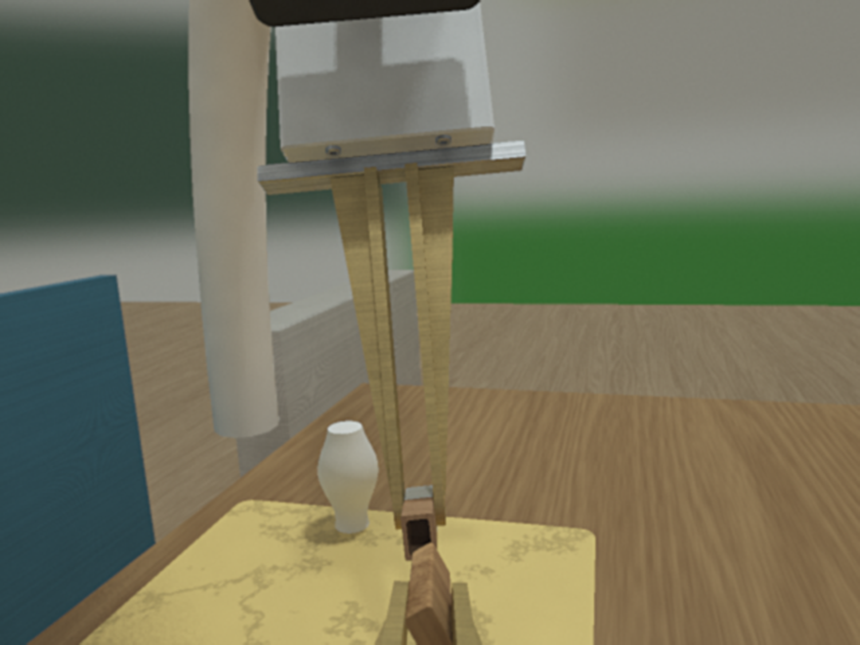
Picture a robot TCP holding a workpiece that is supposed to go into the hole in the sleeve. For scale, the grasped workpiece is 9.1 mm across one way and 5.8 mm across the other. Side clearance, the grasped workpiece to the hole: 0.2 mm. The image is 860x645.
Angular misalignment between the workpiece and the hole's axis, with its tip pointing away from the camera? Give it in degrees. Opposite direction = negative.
0
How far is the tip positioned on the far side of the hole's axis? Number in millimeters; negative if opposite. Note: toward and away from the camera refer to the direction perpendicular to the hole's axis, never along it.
-0.5
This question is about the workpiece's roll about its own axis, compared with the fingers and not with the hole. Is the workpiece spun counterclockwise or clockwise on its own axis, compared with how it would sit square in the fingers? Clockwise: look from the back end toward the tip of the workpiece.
Counterclockwise
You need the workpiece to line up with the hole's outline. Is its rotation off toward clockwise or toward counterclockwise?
It's off toward counterclockwise.
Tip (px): [431, 564]
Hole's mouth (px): [419, 537]
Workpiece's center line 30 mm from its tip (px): [429, 623]
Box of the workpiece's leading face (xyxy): [411, 541, 451, 587]
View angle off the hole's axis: 18°
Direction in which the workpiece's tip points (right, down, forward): [0.01, 0.01, 1.00]
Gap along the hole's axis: 20.7 mm
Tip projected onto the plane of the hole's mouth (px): [432, 536]
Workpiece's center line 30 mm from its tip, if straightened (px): [430, 623]
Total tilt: 0°
